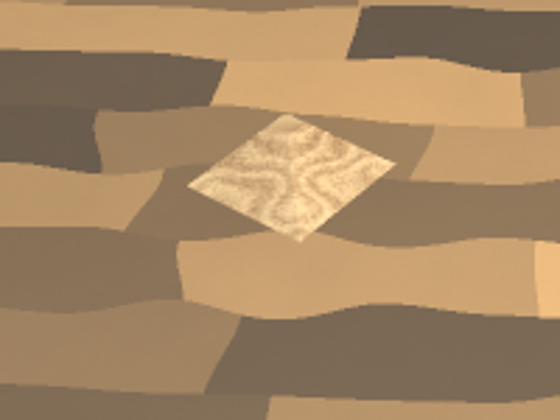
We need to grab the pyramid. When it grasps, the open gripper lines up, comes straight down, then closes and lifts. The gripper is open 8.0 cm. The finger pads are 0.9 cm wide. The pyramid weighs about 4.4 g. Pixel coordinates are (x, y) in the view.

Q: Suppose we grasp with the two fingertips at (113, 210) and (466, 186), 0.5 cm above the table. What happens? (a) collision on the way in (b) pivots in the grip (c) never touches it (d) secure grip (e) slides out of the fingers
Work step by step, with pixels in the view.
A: Way in: clear.
The fingers overlap it by 0.5 cm from their tips.
They meet a corner or a slope.
That's too steep for friction to hold.
Answer: e
